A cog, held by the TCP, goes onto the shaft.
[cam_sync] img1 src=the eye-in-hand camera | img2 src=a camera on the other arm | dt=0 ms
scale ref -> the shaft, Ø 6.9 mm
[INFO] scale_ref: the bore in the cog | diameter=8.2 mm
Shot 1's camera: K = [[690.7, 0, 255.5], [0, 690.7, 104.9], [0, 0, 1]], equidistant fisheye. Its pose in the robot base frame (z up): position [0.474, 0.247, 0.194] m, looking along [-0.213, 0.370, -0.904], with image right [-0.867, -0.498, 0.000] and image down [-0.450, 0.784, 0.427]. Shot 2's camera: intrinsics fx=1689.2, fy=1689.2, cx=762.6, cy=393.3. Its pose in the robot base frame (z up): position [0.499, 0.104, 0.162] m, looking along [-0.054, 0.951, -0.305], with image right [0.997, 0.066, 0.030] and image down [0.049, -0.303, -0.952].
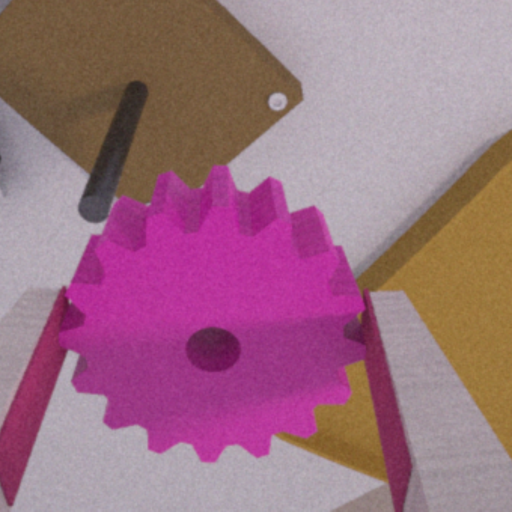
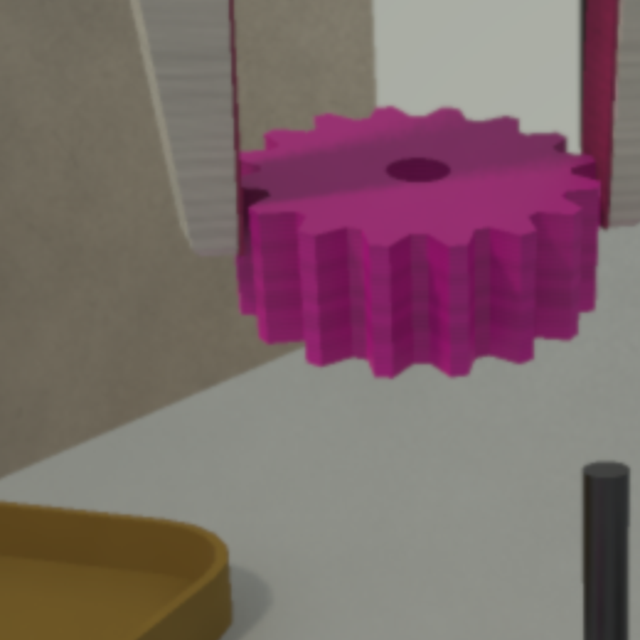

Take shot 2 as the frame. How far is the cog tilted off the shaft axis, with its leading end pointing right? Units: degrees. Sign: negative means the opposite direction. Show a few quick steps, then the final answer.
Leading end at [421, 293]
10 mm back along its center line: [419, 224]
If it were straight, that would be at [418, 219]
The difference has a component of 1.7 px right
At about 7.84 px/mm, that's 1.7 / 7.84 = 0.2 mm
Its rear end leans asin(0.2 / 10) = 1° that way, so its leading end points left
Answer: -1

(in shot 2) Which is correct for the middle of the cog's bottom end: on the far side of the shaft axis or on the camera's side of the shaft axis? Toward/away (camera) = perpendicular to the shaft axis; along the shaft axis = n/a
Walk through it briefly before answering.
Shot 2: leading end at [421, 293], shaft at [606, 469]
Shot 1: leading end at [214, 293], shaft at [93, 210]
Let g be the gap along the axis, d the offset away from shot 2's camera, and s the offset to the right in shot 2
s ≈ -25.1 mm
In shot 2 it looks 23.3 mm out along the axis: 0.94 g + 0.35 d + 0.02 s = 23.3
In shot 1 it looks 6.6 mm out along the axis: 0.59 g + 0.8 d + 0.07 s = 6.6
Solving: g = 29.5 mm, d = -11.3 mm
Answer: Camera's side

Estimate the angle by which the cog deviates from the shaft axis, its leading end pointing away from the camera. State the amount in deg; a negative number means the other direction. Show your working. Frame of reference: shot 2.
Leading end at [421, 293]
10 mm back along its center line: [419, 224]
If it were straight, that would be at [418, 219]
The difference has a component of 3.5 px towards the camera
At about 1.66 px/mm, that's 3.5 / 1.66 = 2.1 mm
Its rear end leans asin(2.1 / 10) = 12° that way, so its leading end points away from the camera
Answer: 12
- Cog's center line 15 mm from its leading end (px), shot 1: [213, 340]
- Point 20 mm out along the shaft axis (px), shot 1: [72, 268]
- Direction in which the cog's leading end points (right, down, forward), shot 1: [-0.04, -0.23, 0.97]
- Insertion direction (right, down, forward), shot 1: [0.00, -0.43, 0.90]
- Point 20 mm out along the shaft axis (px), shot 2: [606, 337]
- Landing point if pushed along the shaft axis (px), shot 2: [427, 502]
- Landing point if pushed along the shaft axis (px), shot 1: [221, 199]
